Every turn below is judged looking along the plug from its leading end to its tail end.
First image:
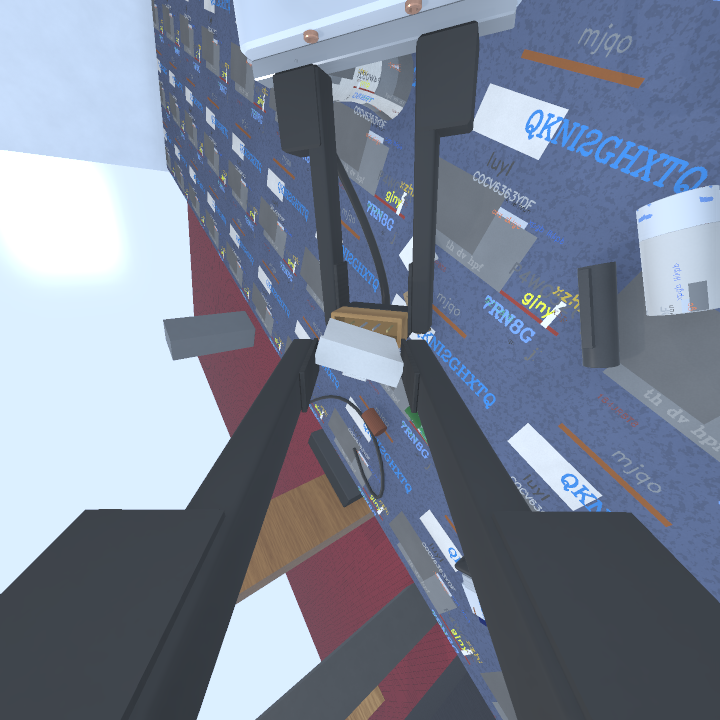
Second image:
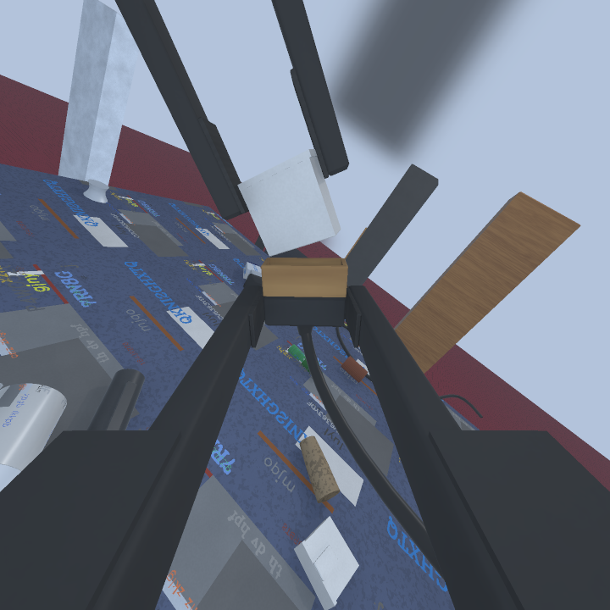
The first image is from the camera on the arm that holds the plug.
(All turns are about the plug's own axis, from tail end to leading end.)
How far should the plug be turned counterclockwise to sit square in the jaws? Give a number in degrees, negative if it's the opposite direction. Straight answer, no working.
-18
